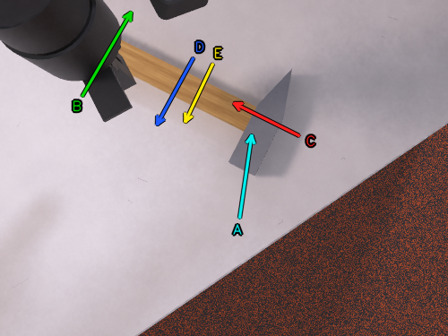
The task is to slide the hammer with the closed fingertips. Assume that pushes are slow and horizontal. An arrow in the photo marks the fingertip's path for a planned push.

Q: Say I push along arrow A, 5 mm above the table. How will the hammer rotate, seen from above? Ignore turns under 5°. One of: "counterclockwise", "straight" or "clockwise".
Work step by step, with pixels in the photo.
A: The push goes from (239, 217) to (251, 135).
In the photo, it goes mostly up.
The center of mass is at (251, 123).
The push's line passes through the center of mass.
Pushing up, through the center of mass, slides it with almost no turn.
Answer: straight
